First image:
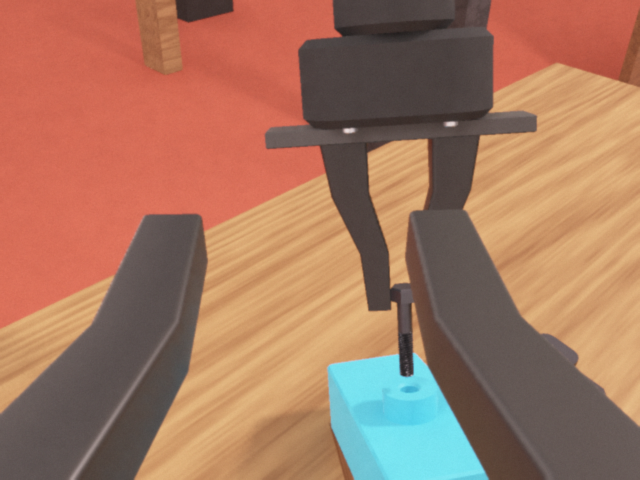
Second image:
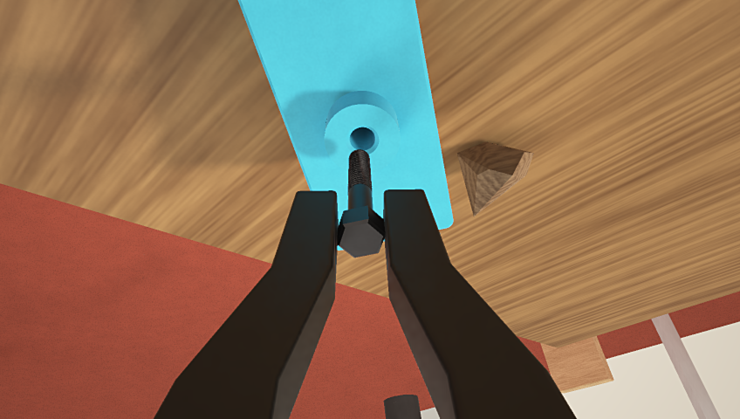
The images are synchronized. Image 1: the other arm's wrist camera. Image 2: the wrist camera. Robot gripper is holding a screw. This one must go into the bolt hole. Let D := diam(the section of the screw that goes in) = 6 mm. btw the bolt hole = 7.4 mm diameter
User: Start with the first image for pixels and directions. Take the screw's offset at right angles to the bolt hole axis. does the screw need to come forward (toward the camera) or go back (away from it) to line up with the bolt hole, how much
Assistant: back, 2.2 mm
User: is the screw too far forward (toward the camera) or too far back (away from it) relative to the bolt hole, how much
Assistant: too far forward, 2.2 mm
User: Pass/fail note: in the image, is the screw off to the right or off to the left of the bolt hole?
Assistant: Off to the left
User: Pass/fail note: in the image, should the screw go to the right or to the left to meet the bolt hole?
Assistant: To the right
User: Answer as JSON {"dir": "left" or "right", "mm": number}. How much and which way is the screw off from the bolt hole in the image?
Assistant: {"dir": "left", "mm": 0.8}
